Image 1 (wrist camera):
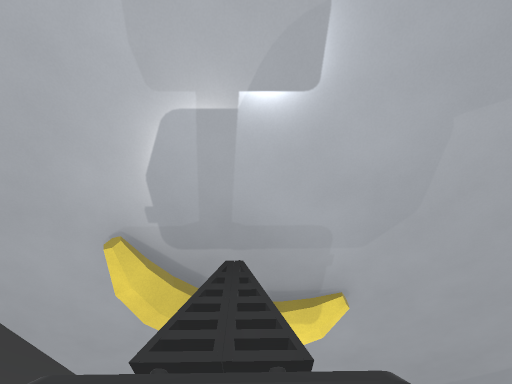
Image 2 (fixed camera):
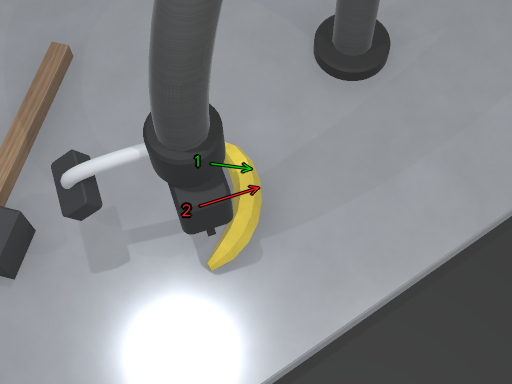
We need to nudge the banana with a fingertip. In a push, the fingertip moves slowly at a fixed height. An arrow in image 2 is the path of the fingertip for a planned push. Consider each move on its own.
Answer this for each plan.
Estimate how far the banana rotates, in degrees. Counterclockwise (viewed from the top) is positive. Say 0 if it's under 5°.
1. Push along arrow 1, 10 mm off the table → -23
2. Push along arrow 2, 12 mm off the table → -13
